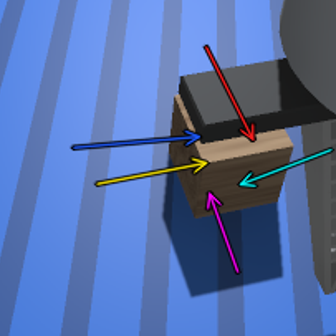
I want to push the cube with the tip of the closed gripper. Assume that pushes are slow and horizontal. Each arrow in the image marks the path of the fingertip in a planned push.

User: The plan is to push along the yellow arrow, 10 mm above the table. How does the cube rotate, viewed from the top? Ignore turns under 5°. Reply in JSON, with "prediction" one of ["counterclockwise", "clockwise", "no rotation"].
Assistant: {"prediction": "no rotation"}
